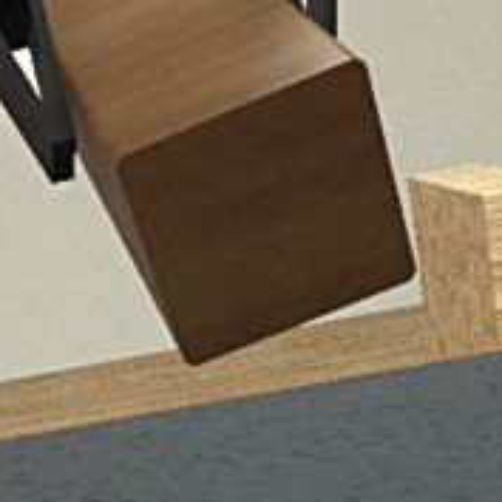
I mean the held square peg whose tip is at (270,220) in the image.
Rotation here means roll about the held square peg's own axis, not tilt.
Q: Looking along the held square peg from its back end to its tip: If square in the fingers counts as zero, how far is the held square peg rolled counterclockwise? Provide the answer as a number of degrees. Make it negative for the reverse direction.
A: -11

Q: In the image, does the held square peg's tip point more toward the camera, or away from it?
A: toward
